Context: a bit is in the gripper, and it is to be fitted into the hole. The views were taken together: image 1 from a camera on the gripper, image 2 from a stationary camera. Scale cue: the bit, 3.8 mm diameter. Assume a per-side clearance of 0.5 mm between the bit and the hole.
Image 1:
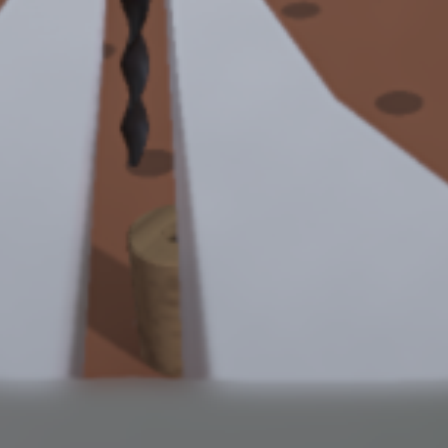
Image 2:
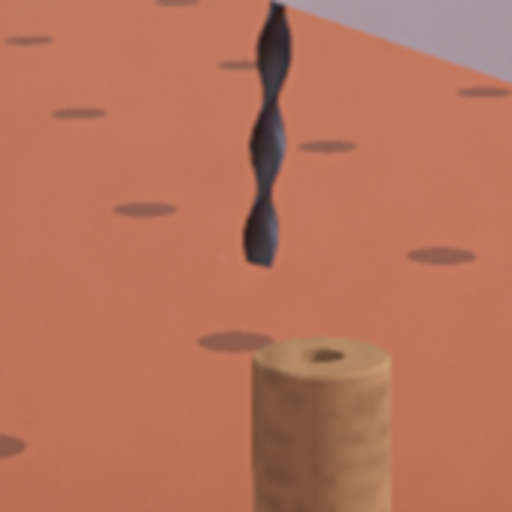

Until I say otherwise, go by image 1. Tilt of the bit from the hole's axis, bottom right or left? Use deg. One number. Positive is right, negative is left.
-5.5
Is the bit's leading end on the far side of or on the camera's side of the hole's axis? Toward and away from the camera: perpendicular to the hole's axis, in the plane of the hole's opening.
Far side
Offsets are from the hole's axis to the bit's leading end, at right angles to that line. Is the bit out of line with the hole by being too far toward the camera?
No
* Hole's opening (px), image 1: x=179, y=231
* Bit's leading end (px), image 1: x=134, y=159
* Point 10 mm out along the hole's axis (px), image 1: x=173, y=170
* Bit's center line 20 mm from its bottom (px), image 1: x=135, y=25
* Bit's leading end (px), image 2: x=258, y=263
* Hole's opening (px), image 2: x=321, y=355
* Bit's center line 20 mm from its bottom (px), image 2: x=272, y=67
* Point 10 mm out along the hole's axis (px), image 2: x=320, y=260
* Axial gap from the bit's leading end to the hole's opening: 9.9 mm
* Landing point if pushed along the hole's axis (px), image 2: x=259, y=357
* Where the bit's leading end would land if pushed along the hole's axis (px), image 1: x=140, y=219
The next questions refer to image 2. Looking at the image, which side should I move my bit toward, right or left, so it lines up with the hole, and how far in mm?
Right, 6.2 mm
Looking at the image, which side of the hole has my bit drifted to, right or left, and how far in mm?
Left, 6.2 mm
